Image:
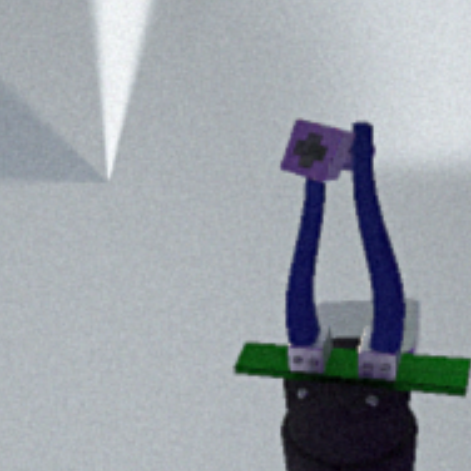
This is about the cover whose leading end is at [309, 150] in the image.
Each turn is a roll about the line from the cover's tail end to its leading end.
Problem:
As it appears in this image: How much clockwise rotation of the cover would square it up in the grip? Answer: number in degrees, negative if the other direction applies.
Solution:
-18

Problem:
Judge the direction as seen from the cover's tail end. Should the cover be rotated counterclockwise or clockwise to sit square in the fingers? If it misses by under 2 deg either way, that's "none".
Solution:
Clockwise

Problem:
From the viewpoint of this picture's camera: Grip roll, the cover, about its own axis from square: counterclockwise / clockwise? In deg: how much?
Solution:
18 deg clockwise
